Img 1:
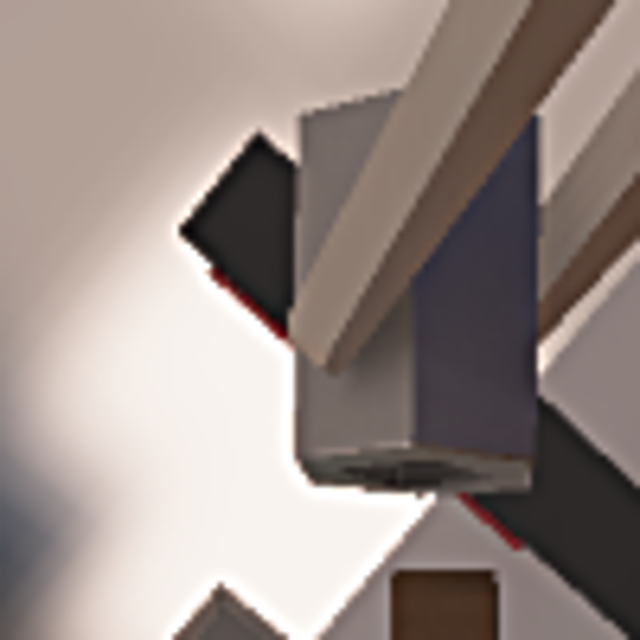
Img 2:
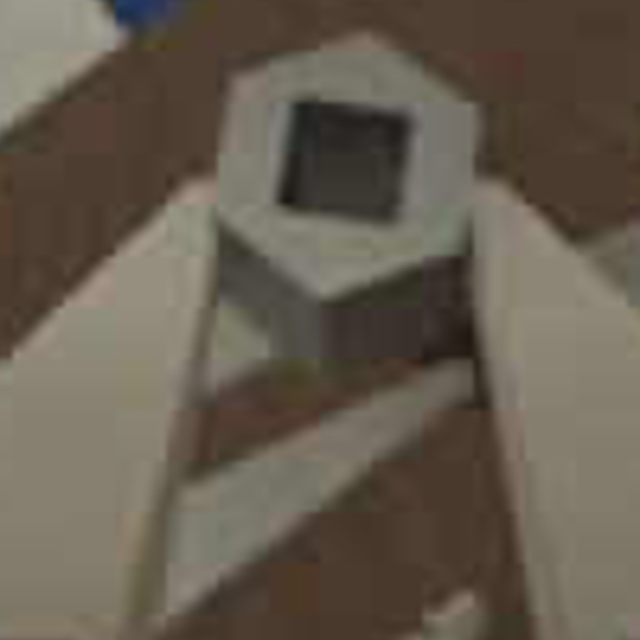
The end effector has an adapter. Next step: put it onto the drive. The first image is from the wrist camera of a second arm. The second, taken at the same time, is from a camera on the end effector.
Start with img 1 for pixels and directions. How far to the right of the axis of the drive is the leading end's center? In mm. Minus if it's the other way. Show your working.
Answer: Leading end at (415, 474), drive at (444, 579)
Gap along the axis ≈ 9.9 mm
Pushed straight on, it lands at (416, 588)
Its miss has a component of 27.9 px to the left
Scale that way ≈ 11.29 px/mm
Offset = 27.9 / 11.29 = 2.5 mm
Answer: -2.5

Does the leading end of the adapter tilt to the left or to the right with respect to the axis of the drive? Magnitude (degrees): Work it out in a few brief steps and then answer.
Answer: Leading end at (415, 474)
10 mm back along its center line: (417, 357)
If it were straight, that would be at (415, 353)
The difference has a component of 2.3 px to the right
At about 11.86 px/mm, that's 2.3 / 11.86 = 0.2 mm
Its tail end leans asin(0.2 / 10) = 1° that way, so its leading end points to the left
Answer: 1° left

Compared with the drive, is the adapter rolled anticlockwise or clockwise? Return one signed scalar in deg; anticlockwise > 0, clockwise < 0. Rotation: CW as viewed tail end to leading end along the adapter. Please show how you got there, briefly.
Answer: Across its leading end, its midline runs from (313, 484) to (527, 463)
Matched to the drive, that would run from (289, 472) to (541, 476)
So it's rolled about 31° clockwise
Answer: -31

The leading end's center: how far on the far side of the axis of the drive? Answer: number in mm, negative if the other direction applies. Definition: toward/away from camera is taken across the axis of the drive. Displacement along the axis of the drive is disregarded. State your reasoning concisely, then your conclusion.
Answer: Img 1: leading end at (415, 474), drive at (444, 579)
Img 2: leading end at (345, 270), drive at (416, 293)
Let g be the gap along the axis, d the offset away from img 1's camera, and s the offset to the right in img 1
s ≈ -2.5 mm
In img 1 it looks 8.9 mm out along the axis: 0.98 g + 0.21 d = 8.9
In img 2 it looks 1.8 mm across the axis (down is positive): -0.85 d + 0.52 s = 1.8
Solving: g = 9.9 mm, d = -3.6 mm
Answer: -3.6

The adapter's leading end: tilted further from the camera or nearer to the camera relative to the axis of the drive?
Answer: nearer

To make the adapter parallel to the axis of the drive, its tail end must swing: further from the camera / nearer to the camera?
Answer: nearer
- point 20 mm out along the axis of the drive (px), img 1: (444, 348)
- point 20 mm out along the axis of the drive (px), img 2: (356, 254)
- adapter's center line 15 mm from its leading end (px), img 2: (345, 217)
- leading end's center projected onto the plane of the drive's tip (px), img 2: (375, 288)

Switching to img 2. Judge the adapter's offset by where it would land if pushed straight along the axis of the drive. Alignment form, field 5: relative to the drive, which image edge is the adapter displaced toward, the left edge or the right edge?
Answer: Left edge

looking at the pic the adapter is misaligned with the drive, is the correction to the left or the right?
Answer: to the right
